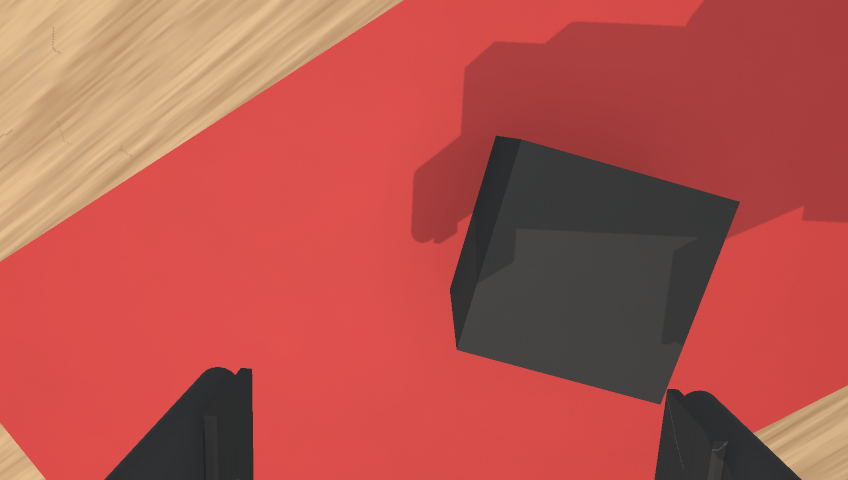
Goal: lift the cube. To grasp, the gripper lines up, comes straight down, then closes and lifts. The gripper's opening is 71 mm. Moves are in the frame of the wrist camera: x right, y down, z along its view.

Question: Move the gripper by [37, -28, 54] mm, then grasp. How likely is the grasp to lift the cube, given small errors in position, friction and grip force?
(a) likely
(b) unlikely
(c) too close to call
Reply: c

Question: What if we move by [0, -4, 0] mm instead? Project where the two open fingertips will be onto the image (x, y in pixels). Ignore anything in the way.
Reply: [253, 411] and [657, 431]

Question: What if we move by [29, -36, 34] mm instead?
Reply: [418, 229] and [720, 244]

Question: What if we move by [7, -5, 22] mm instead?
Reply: [317, 372] and [648, 388]
